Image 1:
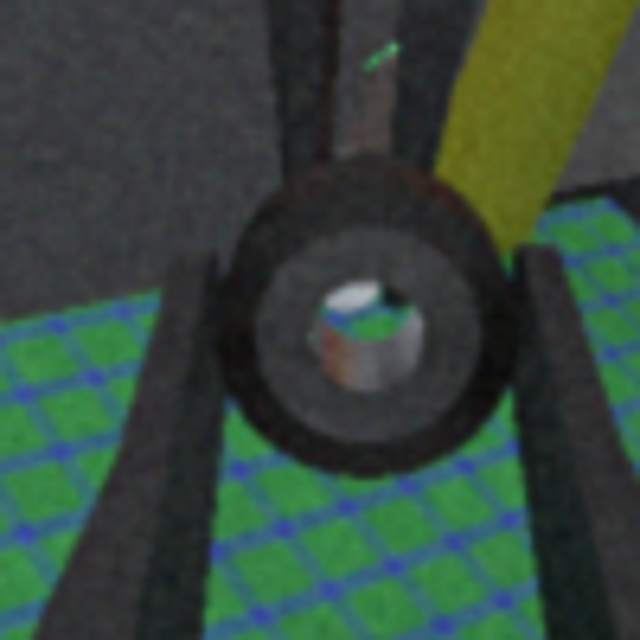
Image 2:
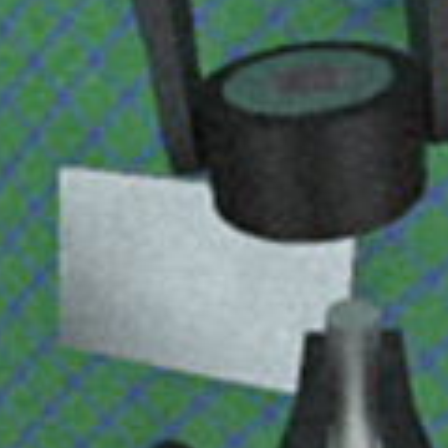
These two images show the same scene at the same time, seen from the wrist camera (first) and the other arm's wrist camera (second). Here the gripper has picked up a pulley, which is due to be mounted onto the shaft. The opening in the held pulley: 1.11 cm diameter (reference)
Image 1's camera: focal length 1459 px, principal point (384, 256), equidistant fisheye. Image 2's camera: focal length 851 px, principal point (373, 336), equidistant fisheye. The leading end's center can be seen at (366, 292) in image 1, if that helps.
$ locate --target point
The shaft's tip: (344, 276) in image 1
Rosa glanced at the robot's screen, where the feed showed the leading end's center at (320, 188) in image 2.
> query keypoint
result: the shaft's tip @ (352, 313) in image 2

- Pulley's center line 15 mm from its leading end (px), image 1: (367, 332)
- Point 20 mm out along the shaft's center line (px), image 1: (330, 330)
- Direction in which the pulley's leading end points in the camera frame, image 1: [-0.02, -0.24, 0.97]
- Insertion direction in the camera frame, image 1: [0.06, -0.30, 0.95]
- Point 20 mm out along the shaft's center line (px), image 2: (350, 203)
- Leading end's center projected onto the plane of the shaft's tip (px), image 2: (326, 339)
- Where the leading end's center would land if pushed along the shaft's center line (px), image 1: (380, 226)

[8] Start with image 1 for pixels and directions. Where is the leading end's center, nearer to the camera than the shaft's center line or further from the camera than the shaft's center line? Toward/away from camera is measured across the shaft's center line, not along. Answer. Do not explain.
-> Nearer

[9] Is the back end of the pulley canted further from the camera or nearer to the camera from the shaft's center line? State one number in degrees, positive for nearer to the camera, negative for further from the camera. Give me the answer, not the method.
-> 4

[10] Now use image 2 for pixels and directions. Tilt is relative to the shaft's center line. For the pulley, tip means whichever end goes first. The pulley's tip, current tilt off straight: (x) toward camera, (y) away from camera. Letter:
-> y

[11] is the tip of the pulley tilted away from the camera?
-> yes
